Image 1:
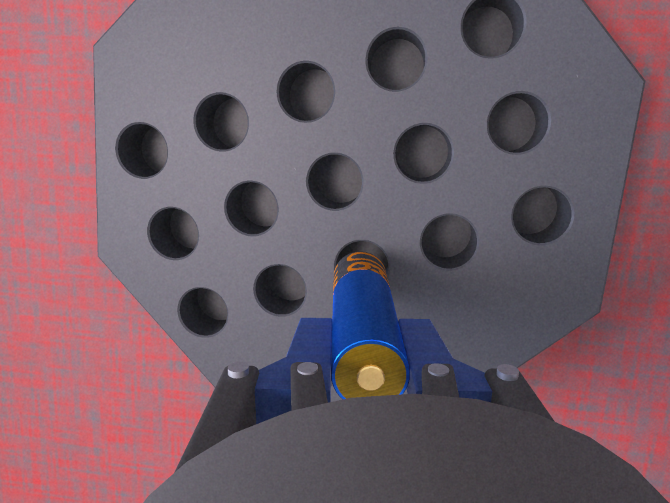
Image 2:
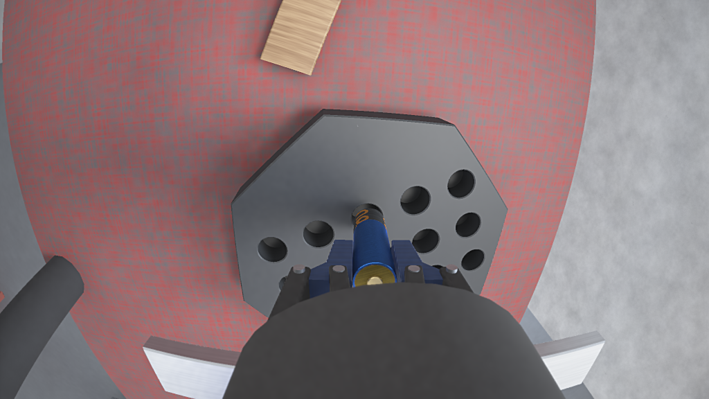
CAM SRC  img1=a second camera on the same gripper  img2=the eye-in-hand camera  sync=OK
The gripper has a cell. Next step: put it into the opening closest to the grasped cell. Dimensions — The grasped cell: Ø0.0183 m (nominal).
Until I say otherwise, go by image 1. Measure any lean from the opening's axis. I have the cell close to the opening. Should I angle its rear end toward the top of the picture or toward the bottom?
Top
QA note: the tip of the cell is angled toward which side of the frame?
Left
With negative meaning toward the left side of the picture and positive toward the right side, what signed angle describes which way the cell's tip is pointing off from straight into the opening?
-7°
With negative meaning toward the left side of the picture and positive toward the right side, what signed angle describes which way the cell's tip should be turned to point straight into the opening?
+7°
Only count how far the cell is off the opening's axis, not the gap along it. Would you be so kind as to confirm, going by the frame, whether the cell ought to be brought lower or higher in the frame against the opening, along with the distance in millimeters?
Higher, 1.2 mm
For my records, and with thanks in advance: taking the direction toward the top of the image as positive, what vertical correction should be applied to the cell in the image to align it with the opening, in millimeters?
+1.2 mm
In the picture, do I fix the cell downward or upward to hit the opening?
Fix it upward in the picture.
